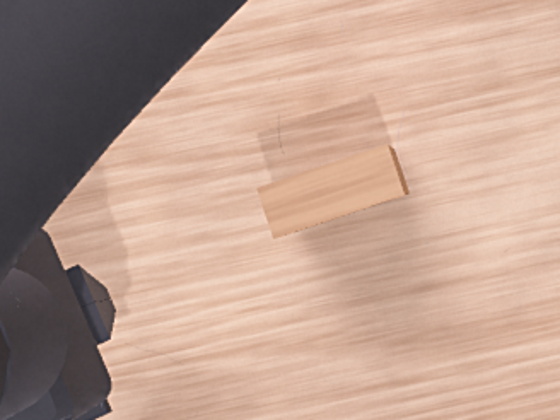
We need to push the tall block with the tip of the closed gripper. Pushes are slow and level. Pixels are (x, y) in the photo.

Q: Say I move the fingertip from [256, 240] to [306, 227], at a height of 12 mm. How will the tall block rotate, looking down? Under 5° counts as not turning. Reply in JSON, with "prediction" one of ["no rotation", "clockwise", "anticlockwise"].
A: {"prediction": "anticlockwise"}
